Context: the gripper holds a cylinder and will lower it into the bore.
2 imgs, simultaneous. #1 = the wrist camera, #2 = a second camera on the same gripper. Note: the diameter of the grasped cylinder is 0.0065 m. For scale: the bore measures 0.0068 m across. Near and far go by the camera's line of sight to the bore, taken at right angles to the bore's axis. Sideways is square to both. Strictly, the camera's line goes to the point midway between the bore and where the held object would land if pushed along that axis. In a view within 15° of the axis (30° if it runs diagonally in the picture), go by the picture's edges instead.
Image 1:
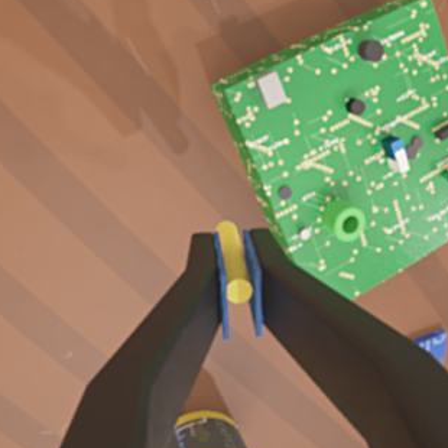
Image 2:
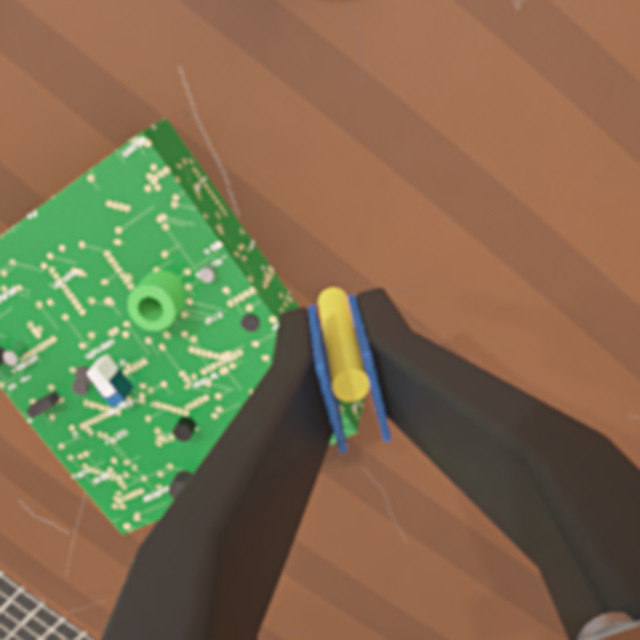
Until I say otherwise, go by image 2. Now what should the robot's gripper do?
Swing the cylinder's tail end 9 deg left and 9 deg farther from the camera, pivoting on its leading end. Move the cylinder 36.3 mm left and 26.0 mm farther from the camera. Then push it straight in.
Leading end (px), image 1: (226, 231)
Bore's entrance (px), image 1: (350, 224)
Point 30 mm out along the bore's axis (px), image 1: (397, 256)
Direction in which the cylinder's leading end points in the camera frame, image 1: [0.00, -0.25, 0.97]
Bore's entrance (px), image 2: (150, 309)
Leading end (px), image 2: (333, 301)
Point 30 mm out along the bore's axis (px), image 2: (103, 368)
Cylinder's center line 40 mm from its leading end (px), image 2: (350, 381)
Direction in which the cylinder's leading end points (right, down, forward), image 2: [0.00, -0.25, 0.97]
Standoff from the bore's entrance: 0.8 mm
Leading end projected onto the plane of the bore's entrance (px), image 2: (333, 300)
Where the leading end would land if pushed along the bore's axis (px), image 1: (225, 230)
